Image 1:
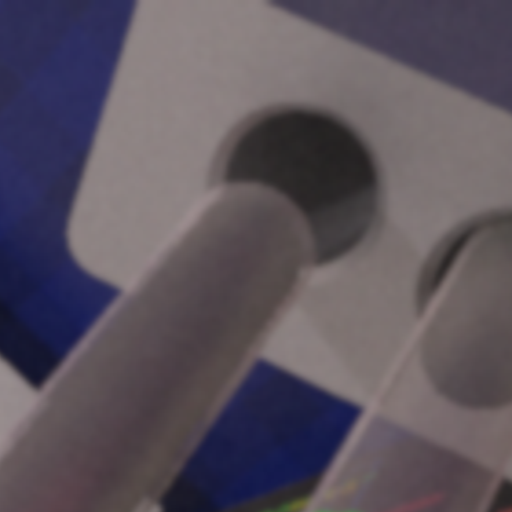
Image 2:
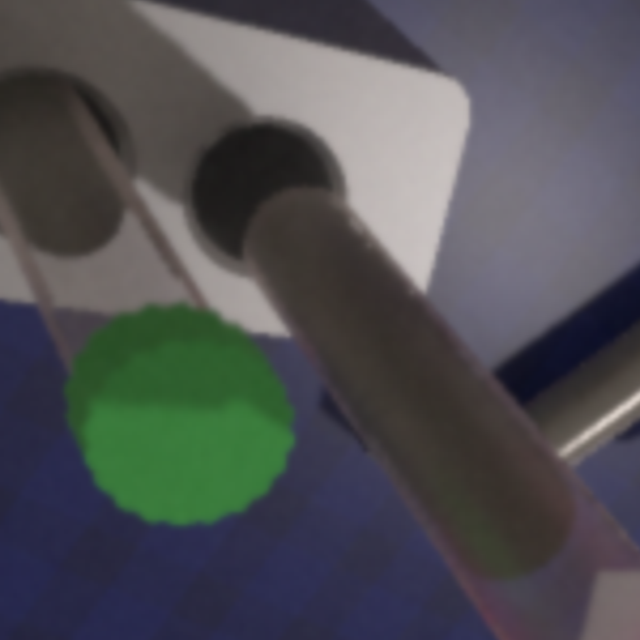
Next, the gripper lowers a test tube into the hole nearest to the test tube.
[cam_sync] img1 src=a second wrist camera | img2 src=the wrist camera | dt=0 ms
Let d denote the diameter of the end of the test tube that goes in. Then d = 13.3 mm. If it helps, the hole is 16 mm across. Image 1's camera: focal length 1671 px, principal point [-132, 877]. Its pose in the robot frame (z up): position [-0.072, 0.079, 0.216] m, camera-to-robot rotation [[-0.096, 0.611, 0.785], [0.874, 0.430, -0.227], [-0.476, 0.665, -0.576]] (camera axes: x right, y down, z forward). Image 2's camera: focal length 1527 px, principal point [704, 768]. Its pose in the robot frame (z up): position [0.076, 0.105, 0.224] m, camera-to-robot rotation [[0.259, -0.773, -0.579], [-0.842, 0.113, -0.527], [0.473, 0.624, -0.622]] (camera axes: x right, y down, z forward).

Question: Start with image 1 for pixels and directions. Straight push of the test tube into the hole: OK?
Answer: Yes. It's lined up and straight, so slide it straight in.
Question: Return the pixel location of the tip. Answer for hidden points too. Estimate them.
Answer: [251, 246]
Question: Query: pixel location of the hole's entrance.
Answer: [294, 197]
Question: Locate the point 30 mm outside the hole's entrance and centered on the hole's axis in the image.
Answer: [184, 341]
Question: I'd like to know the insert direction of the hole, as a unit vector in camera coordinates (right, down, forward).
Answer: [0.48, -0.66, 0.58]
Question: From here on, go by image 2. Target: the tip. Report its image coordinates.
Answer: [302, 244]
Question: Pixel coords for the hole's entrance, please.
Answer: [266, 200]
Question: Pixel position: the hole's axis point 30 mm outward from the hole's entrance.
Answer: [354, 318]
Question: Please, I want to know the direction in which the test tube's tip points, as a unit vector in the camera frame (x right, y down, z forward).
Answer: [-0.47, -0.62, 0.63]
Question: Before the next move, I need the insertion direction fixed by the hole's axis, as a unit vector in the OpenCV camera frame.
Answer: [-0.47, -0.62, 0.62]
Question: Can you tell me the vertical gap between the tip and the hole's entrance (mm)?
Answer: 12 mm
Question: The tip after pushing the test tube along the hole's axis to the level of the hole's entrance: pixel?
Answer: [270, 202]
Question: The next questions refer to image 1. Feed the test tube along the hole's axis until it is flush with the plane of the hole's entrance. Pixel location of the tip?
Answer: [291, 194]
